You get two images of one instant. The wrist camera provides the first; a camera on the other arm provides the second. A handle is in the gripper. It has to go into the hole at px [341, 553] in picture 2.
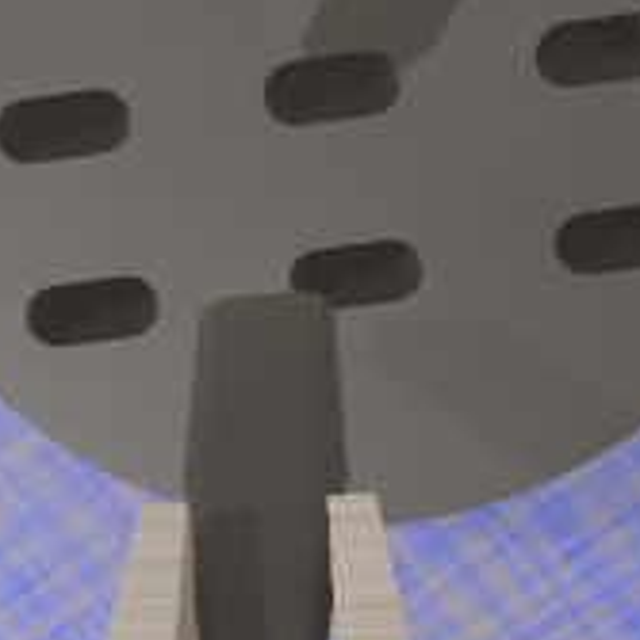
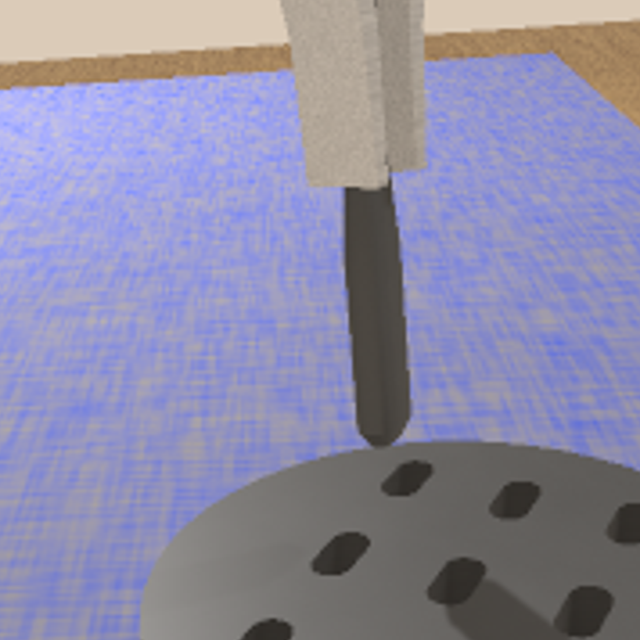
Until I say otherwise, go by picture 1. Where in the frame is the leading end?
(266, 309)

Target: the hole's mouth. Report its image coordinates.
(356, 275)

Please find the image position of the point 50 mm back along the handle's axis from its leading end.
(264, 539)

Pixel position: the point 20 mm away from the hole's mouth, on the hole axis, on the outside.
(374, 328)

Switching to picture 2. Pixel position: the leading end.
(386, 439)

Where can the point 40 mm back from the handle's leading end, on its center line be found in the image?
(372, 255)

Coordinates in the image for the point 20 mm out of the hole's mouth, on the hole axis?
(337, 471)

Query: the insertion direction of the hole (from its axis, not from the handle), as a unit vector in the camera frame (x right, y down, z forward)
[0.07, 0.90, 0.42]

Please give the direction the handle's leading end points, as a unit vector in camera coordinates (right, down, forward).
[0.10, 0.94, 0.32]

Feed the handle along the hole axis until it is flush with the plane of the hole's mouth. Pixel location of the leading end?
(388, 529)

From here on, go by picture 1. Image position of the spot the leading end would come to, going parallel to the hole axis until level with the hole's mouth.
(255, 251)

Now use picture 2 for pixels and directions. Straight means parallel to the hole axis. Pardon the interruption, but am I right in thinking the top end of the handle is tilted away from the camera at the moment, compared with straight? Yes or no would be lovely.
Yes

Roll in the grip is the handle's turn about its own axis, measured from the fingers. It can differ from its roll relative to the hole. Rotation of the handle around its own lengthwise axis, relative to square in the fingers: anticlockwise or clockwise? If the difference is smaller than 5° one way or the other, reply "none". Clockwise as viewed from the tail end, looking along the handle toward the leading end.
none

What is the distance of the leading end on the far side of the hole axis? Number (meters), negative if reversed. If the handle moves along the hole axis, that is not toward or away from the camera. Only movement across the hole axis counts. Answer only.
0.0093

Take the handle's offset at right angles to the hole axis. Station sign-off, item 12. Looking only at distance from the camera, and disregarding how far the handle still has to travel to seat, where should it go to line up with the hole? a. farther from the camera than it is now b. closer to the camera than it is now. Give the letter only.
b

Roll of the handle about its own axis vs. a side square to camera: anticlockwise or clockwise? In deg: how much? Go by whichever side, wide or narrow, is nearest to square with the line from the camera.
Clockwise, 27°

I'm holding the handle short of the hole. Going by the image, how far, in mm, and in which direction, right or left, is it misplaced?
10.4 mm, right

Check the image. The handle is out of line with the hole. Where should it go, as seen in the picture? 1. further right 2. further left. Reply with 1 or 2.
2

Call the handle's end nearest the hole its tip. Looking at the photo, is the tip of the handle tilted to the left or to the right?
To the right.

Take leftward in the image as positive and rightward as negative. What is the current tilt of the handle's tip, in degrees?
-2°
